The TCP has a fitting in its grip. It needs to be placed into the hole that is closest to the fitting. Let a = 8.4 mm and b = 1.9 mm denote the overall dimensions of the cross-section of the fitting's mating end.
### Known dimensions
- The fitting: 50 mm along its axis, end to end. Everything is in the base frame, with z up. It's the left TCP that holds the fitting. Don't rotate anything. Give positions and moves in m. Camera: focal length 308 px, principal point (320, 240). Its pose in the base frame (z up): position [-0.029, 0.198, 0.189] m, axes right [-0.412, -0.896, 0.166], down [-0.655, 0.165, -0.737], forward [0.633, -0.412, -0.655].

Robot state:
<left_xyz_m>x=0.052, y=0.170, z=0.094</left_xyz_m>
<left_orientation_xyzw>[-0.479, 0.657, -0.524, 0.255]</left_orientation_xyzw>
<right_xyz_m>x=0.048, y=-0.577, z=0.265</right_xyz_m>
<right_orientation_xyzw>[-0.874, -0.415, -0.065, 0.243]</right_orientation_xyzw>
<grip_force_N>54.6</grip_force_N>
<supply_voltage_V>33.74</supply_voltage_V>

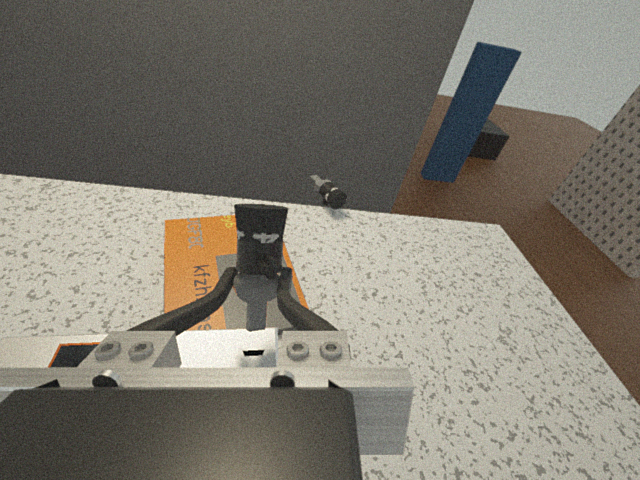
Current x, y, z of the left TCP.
x=0.052, y=0.170, z=0.094

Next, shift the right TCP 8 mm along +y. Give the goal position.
x=0.048, y=-0.569, z=0.265

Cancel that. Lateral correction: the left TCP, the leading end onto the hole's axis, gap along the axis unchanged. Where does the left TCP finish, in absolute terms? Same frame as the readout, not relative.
x=0.050, y=0.172, z=0.094

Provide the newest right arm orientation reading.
[-0.874, -0.415, -0.065, 0.243]
